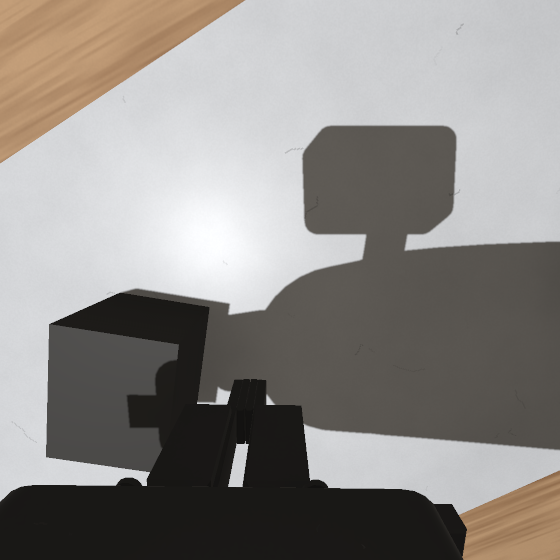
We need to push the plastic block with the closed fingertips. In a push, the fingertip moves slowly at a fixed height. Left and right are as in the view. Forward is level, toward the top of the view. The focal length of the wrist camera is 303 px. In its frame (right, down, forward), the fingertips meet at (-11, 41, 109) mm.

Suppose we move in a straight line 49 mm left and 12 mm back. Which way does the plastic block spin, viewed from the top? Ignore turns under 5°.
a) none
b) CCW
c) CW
c

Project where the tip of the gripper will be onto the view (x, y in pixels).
(116, 422)
